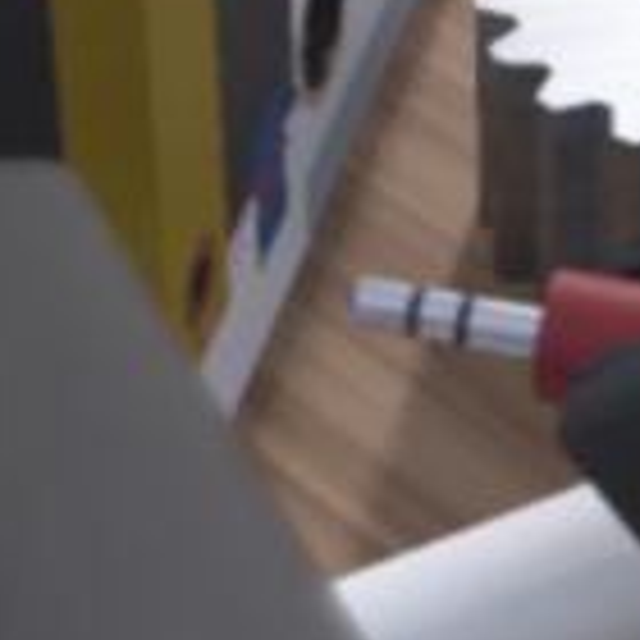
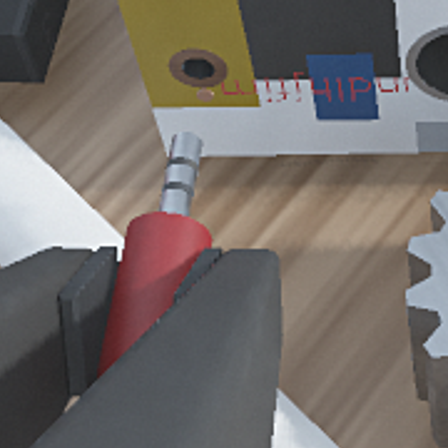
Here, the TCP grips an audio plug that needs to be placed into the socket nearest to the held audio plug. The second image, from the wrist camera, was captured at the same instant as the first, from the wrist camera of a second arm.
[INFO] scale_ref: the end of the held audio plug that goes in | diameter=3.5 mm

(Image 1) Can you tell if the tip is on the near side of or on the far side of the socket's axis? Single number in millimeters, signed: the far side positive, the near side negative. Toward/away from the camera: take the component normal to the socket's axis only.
-0.3
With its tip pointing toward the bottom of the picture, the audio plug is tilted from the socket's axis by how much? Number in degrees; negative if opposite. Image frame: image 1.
-1
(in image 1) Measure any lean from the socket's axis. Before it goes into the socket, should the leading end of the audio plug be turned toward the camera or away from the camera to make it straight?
toward
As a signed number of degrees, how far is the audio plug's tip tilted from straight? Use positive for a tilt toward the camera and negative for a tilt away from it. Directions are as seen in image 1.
-2°
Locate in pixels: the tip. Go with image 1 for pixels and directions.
[354, 300]
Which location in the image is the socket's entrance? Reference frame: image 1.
[199, 280]
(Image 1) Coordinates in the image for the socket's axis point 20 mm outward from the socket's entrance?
[476, 325]
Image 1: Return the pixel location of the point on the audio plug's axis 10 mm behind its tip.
[493, 326]
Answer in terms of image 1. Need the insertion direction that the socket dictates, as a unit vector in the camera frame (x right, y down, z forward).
[-0.94, -0.14, 0.30]
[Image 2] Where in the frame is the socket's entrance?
[198, 68]
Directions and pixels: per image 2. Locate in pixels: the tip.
[188, 138]
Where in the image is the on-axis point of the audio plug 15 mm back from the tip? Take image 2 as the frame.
[168, 243]
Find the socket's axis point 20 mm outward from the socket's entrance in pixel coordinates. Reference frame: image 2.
[180, 200]
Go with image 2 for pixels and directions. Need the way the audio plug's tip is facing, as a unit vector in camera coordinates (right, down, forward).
[-0.01, -0.82, 0.58]
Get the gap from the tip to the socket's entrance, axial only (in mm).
11.3
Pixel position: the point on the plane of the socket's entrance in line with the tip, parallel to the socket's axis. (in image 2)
[197, 65]
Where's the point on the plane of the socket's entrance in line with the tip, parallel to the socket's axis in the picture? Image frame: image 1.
[199, 275]
